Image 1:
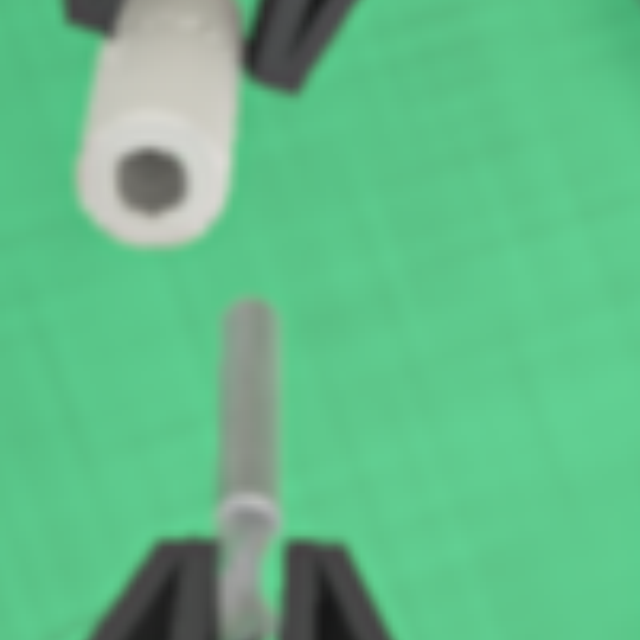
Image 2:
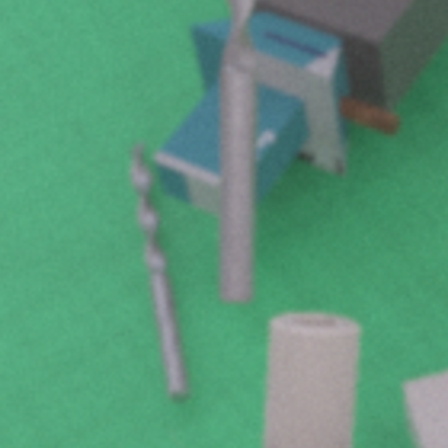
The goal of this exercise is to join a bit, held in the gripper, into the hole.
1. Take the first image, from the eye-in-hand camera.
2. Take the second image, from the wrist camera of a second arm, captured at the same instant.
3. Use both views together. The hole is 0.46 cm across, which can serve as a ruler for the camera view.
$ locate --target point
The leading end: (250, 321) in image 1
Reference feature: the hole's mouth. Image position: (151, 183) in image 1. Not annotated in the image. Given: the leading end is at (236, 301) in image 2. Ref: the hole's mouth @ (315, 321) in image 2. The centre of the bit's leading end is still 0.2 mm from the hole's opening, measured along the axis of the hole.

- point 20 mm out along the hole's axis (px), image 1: (125, 342)
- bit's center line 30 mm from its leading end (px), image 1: (246, 585)
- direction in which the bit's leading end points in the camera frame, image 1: [-0.04, -0.50, 0.87]
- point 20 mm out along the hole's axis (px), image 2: (328, 121)
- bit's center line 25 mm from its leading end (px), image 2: (240, 57)
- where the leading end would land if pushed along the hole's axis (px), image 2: (236, 303)
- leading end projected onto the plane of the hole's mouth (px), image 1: (251, 320)
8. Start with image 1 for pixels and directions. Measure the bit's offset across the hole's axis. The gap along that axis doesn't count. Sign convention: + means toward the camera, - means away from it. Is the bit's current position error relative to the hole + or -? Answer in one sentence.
The error is -.
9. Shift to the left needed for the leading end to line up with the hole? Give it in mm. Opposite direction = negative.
7.0
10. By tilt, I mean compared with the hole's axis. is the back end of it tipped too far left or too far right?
right
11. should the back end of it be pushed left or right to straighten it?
left
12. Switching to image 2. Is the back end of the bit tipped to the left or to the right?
left
